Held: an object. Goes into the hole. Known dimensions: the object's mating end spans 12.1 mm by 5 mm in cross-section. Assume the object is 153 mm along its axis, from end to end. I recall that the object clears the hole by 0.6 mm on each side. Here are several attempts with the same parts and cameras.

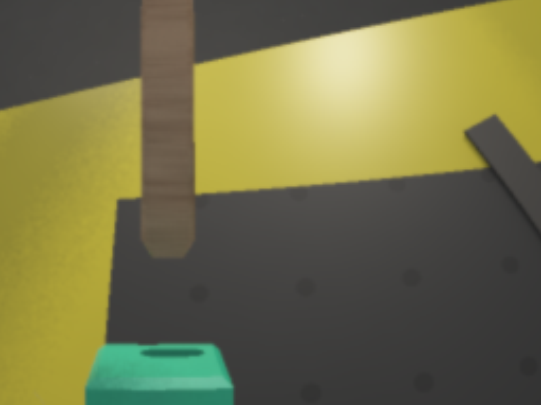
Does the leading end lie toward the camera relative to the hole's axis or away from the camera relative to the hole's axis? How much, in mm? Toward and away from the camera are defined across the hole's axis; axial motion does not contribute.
away, 11.9 mm
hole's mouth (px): (172, 352)
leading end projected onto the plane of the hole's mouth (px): (168, 338)
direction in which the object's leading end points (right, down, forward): [0.00, 0.99, -0.11]

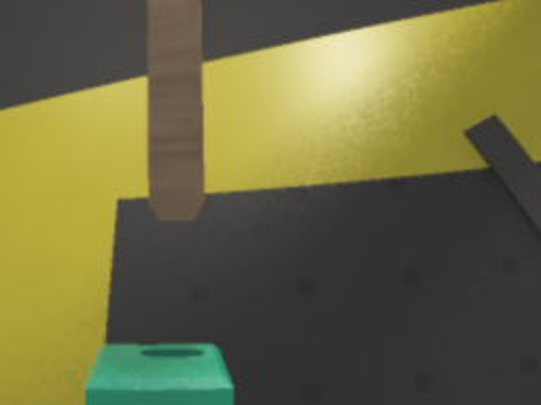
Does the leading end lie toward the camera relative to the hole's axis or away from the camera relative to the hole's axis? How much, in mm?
away, 1.7 mm
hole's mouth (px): (172, 352)
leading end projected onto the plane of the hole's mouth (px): (176, 350)
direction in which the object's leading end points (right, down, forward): [0.01, 0.99, -0.15]

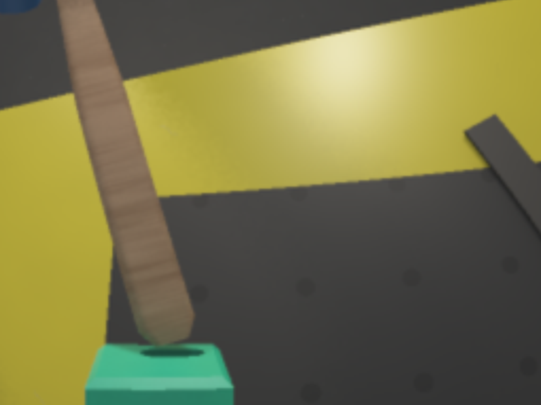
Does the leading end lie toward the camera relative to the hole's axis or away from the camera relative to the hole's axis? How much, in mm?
toward, 0.4 mm
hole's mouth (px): (172, 352)
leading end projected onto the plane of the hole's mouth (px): (172, 353)
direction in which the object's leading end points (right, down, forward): [0.29, 0.90, -0.33]

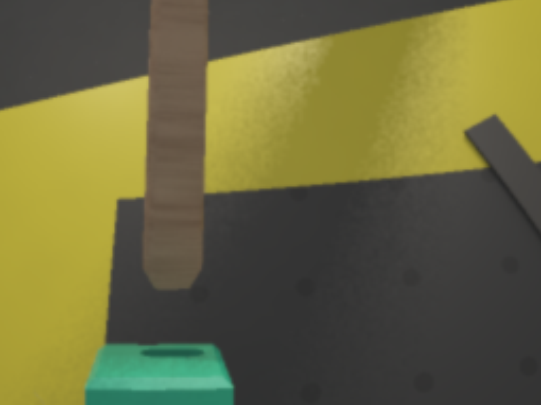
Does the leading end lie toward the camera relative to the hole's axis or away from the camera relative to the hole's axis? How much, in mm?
toward, 1.8 mm
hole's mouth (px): (172, 352)
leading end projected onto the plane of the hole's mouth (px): (172, 355)
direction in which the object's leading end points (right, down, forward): [-0.03, 1.00, -0.08]

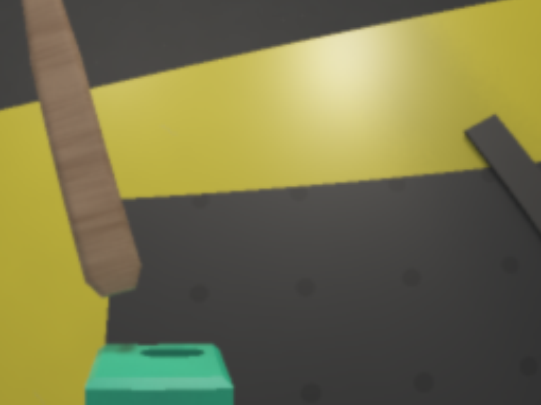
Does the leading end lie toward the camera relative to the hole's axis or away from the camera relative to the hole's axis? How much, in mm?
toward, 0.1 mm
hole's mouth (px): (172, 352)
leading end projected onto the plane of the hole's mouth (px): (119, 353)
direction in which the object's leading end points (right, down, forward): [0.30, 0.87, -0.39]

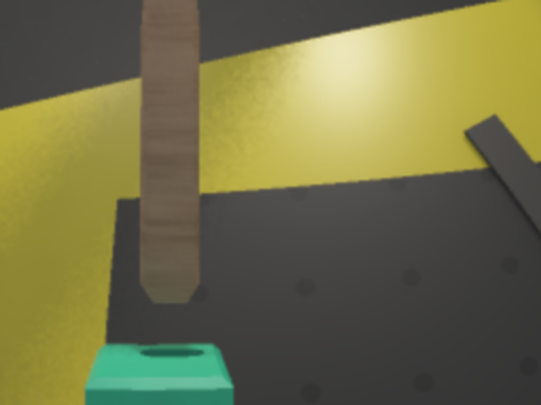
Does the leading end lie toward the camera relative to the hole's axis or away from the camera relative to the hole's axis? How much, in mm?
0.0 mm
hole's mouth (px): (172, 352)
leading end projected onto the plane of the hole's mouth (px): (170, 352)
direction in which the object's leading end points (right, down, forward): [0.00, 0.99, -0.10]

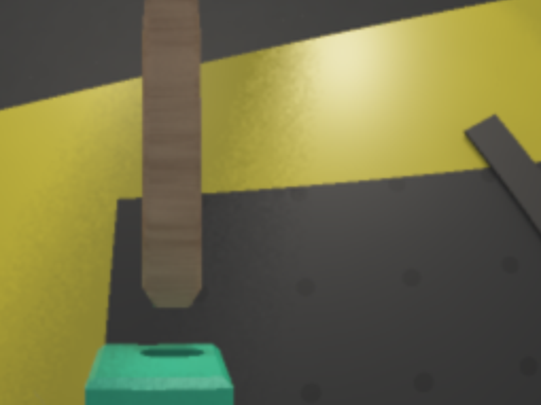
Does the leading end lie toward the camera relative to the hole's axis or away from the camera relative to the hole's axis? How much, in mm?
0.0 mm
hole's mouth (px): (172, 352)
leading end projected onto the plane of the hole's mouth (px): (172, 352)
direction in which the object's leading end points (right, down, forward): [0.00, 0.99, -0.11]
